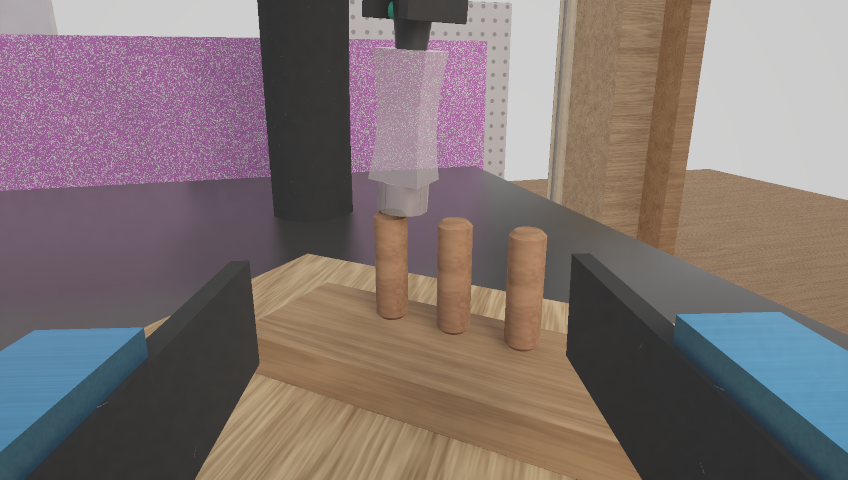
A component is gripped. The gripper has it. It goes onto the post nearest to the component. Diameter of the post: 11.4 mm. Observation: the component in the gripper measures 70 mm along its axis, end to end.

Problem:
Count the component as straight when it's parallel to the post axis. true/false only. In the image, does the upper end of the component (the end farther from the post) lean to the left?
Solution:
false
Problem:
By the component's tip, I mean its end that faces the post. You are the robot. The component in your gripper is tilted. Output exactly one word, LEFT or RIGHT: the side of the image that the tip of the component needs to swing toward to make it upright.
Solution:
RIGHT
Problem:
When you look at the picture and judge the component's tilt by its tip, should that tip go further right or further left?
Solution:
The tip should go further right.
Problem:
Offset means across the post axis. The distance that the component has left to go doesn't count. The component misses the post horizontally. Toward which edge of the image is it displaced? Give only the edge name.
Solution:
right
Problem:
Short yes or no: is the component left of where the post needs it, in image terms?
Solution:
No
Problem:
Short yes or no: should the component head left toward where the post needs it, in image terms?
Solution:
Yes
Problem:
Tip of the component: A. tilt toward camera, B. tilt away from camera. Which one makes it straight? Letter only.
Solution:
A
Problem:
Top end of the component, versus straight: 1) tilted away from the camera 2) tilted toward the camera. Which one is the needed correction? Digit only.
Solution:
1
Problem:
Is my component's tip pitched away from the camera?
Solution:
Yes.
